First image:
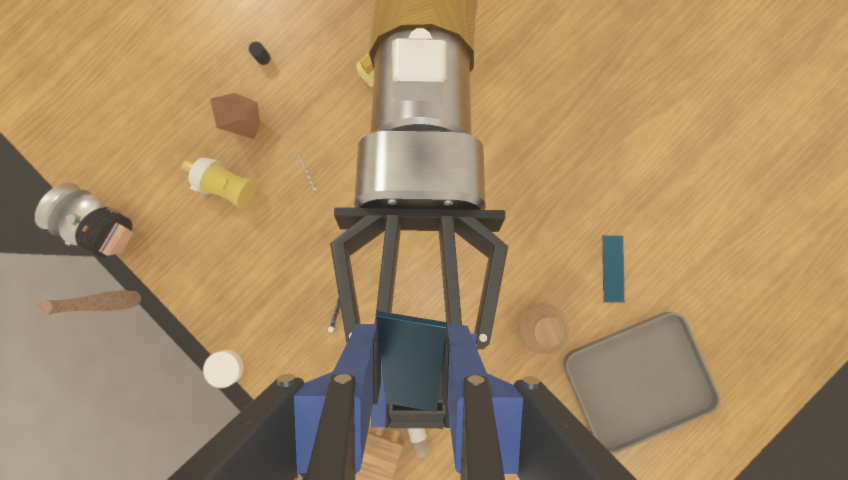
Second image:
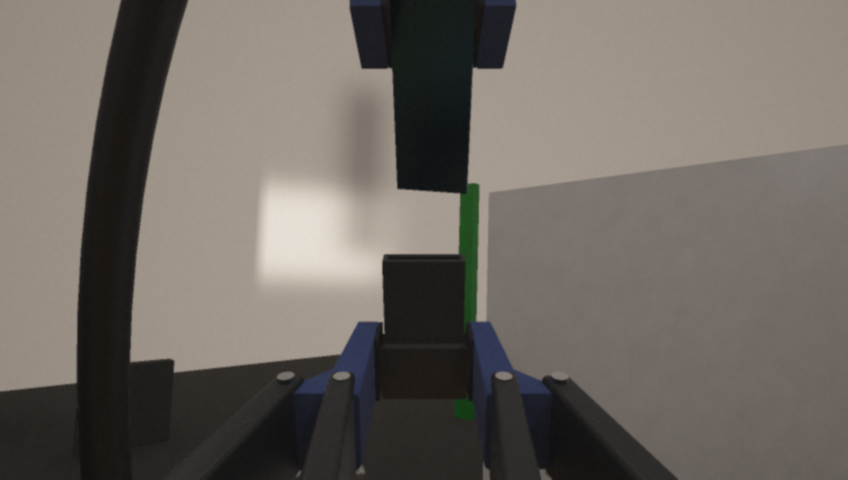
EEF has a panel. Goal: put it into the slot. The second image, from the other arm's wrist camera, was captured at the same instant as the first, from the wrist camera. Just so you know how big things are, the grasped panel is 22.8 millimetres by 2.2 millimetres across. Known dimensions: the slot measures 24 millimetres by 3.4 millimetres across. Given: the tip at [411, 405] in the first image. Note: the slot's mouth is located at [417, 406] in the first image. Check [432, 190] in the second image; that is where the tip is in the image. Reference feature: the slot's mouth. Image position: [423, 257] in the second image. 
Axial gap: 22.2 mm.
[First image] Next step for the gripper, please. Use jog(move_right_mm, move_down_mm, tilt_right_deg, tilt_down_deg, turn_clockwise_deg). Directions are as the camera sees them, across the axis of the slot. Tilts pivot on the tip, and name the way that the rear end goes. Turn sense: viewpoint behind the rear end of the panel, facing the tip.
jog(2.7, -2.7, 0, 12, -10)

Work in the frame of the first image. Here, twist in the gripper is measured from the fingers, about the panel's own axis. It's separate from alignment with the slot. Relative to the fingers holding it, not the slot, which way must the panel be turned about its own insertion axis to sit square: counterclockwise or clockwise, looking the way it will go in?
Counterclockwise

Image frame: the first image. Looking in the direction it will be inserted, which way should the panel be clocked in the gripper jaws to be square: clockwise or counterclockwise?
Counterclockwise
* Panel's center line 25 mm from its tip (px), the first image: [411, 382]
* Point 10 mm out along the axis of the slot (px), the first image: [417, 403]
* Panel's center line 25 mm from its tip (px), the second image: [432, 113]
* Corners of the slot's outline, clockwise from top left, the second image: [388, 255], [459, 255], [460, 259], [387, 259]
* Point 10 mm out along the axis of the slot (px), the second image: [423, 228]
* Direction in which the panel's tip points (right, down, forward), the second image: [0.00, 0.85, 0.53]
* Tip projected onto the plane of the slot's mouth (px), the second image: [431, 254]
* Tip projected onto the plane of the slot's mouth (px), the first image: [411, 412]

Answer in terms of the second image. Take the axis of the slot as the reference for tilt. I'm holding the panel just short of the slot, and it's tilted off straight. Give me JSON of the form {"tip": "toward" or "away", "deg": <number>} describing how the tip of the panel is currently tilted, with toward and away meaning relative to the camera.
{"tip": "away", "deg": 12}
